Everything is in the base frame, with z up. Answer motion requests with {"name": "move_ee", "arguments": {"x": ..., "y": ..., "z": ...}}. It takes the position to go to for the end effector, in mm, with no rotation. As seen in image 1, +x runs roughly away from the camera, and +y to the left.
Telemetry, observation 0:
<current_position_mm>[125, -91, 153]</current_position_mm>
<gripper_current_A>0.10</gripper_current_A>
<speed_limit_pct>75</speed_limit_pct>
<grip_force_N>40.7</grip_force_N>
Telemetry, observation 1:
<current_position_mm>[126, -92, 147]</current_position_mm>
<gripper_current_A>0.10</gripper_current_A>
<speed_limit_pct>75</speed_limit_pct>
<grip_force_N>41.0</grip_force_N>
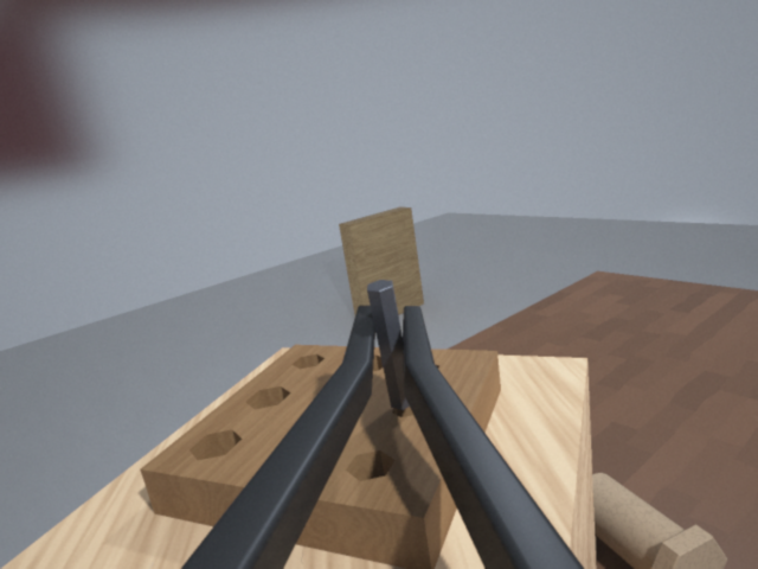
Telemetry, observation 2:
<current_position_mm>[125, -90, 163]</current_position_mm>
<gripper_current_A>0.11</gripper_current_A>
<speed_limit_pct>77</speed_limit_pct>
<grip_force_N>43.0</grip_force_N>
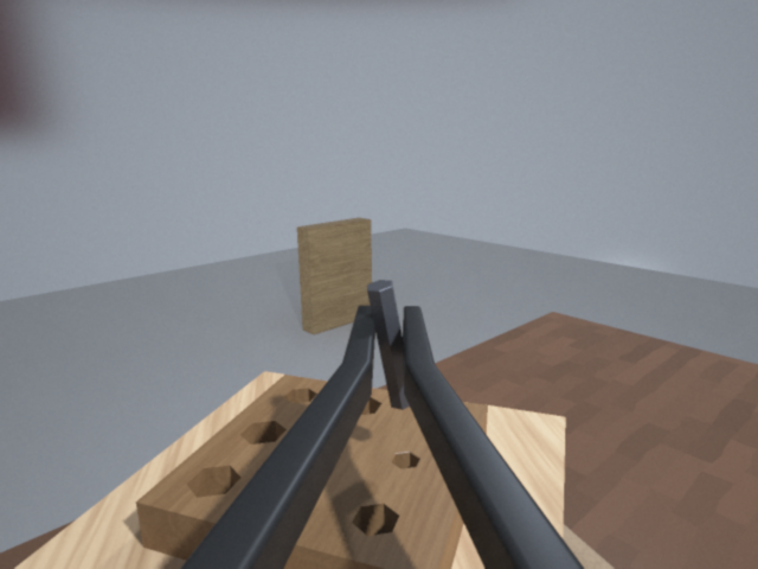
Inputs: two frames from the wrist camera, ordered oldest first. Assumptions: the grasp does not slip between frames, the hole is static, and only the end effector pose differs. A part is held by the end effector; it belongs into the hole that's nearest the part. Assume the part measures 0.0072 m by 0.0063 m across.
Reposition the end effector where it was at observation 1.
{"name": "move_ee", "arguments": {"x": 126, "y": -92, "z": 147}}
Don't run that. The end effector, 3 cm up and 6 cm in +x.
{"name": "move_ee", "arguments": {"x": 185, "y": -90, "z": 193}}
